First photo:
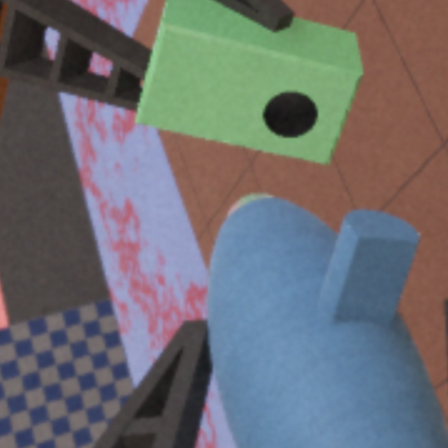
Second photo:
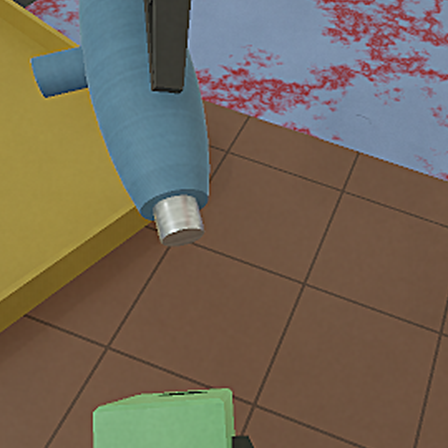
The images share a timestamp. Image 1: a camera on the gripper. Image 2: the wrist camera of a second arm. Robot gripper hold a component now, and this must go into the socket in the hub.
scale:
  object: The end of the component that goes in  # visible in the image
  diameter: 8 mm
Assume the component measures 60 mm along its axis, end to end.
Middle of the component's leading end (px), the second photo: [182, 237]
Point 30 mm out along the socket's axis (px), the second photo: [174, 229]
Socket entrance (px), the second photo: [183, 393]
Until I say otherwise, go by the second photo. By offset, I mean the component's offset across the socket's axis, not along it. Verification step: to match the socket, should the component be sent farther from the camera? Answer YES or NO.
YES
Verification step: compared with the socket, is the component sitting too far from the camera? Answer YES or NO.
NO
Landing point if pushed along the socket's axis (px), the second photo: [191, 394]
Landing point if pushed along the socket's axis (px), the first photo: [256, 117]
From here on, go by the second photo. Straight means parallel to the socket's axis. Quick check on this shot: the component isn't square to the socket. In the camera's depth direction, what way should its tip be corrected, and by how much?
Away from the camera, 10°
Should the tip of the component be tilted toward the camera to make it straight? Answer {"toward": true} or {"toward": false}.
{"toward": false}
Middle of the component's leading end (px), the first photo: [255, 218]
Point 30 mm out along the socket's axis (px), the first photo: [296, 226]
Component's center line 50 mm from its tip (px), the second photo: [123, 8]
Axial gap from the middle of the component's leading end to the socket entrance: 27 mm
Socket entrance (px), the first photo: [290, 114]
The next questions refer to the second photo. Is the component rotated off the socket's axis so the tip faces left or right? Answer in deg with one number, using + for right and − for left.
10
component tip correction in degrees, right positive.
-10
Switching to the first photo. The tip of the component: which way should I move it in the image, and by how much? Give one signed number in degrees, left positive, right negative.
-11°
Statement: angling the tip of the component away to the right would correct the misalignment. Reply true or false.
true
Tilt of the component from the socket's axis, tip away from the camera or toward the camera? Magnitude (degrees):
Away, 9°
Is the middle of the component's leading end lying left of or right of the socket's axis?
Left
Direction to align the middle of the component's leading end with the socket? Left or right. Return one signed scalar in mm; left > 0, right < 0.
-5
